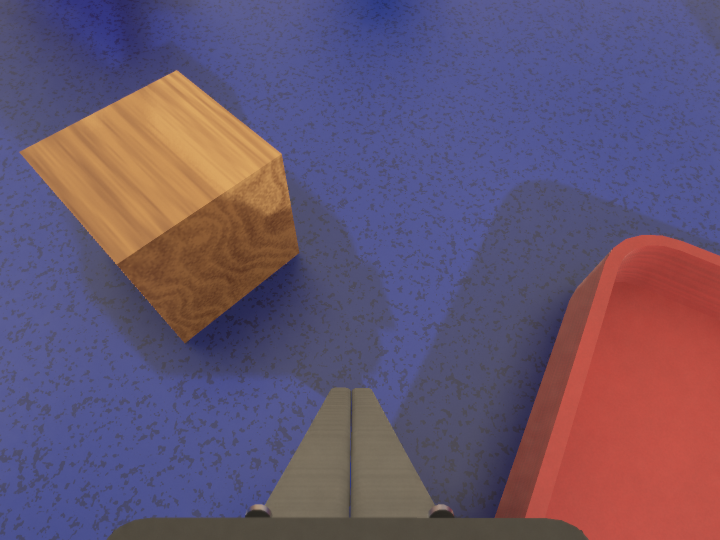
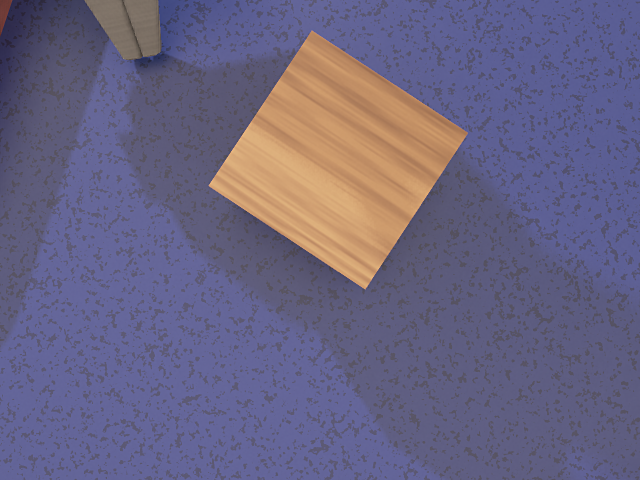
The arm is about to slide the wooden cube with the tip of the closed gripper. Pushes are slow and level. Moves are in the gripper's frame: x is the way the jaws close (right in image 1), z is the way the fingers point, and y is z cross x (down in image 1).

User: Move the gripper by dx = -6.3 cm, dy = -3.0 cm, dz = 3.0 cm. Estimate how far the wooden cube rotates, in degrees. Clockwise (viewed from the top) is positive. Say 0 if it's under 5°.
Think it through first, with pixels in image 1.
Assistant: The push goes from (351, 397) to (188, 285).
In image 1, it goes mostly left.
The center of mass is at (180, 210). Projected to the push's height, it's at (199, 246).
The push's line passes below the center of mass.
Pushing left, below the center of mass, turns it clockwise.
Answer: 22
